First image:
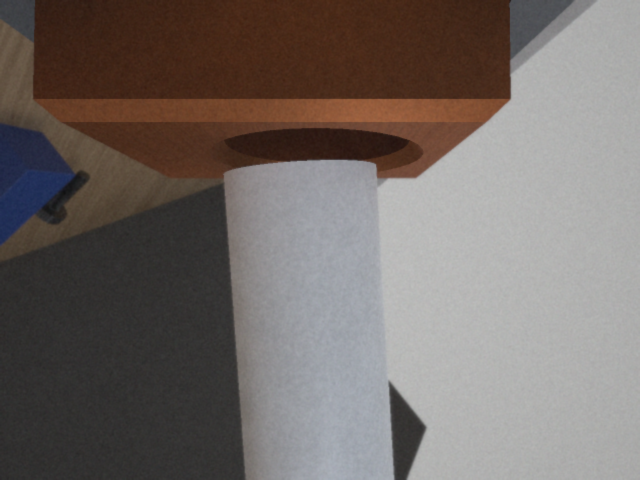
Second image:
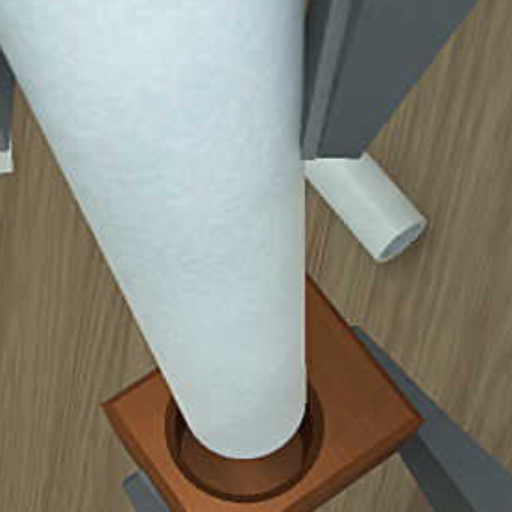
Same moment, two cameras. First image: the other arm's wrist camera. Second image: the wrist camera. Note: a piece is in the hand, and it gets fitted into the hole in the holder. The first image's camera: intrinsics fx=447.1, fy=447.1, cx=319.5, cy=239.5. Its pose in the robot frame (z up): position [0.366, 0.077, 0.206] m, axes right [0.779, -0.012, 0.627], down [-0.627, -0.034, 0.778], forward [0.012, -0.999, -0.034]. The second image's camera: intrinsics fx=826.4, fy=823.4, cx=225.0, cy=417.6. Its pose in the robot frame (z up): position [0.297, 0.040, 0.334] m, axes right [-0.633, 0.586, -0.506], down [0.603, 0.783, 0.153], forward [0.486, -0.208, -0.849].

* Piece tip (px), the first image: (300, 171)
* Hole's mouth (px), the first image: (316, 157)
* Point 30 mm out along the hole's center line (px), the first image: (316, 356)
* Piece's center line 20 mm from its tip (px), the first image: (308, 294)
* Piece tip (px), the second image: (244, 399)
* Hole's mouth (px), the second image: (244, 424)
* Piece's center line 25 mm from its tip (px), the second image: (233, 354)
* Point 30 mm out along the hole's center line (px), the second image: (248, 377)
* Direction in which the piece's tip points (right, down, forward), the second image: [0.09, 0.28, 0.95]
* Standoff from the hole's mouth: 1.4 mm
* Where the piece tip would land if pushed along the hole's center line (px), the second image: (243, 401)
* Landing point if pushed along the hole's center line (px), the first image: (300, 162)

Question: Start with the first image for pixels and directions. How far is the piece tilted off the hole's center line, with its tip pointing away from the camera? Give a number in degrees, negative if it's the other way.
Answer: -4

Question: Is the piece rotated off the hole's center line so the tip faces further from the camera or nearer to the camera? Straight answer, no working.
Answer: Nearer

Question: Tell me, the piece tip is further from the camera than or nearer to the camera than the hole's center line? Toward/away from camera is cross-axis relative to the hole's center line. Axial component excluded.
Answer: Further

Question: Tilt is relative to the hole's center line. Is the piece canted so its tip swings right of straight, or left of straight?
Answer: Left

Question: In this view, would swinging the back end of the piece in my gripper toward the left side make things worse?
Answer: No

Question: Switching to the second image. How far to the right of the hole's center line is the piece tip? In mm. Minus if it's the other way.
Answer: -0.5

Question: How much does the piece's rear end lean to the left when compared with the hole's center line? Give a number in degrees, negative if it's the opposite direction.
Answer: 6

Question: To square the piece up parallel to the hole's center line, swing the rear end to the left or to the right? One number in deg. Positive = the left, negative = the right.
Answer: -6
